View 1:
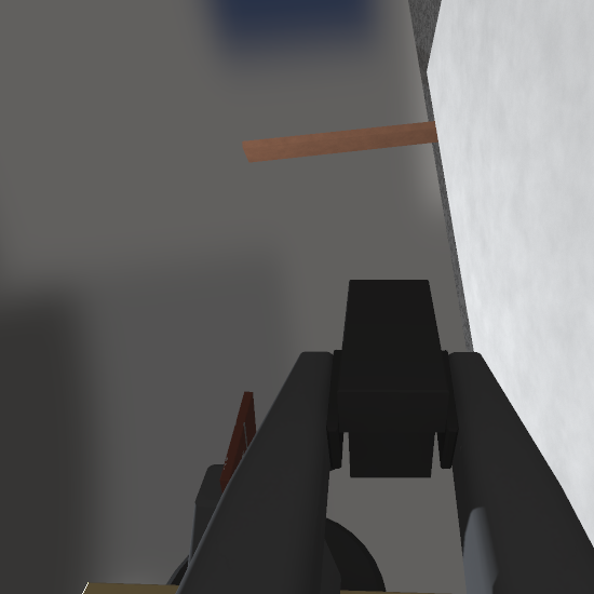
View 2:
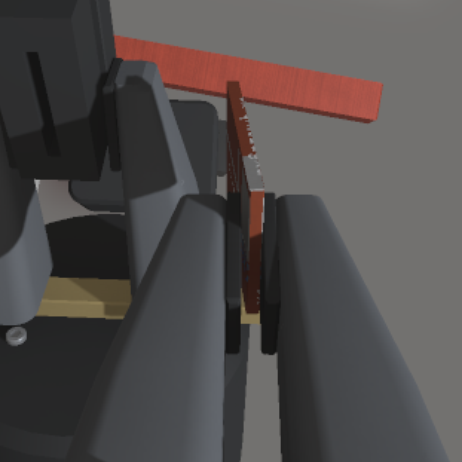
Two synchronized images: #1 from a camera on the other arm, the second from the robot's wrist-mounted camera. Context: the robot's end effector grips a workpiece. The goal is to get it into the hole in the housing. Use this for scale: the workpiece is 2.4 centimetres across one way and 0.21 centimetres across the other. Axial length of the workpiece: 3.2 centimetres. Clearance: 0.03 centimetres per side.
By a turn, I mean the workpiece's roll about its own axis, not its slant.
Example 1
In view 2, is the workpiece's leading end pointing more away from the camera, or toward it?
away
